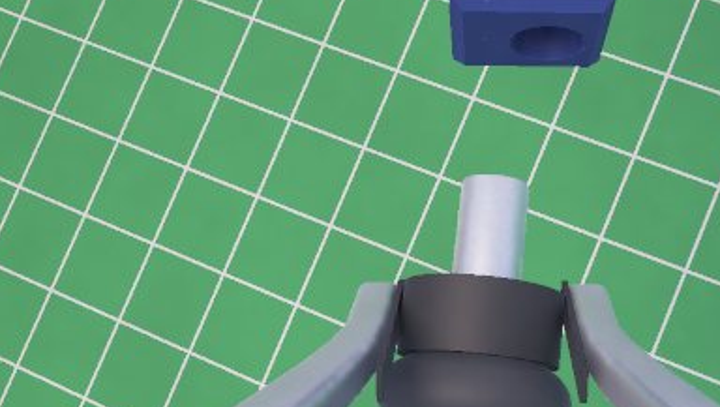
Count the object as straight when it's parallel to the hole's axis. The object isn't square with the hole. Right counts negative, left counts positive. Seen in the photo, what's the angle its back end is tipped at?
5°
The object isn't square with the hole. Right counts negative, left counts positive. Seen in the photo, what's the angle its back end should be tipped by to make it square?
-5°
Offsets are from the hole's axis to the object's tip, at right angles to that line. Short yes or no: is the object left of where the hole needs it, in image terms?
Yes
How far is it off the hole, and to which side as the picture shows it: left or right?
8.6 mm to the left
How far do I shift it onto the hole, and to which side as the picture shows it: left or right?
8.6 mm to the right
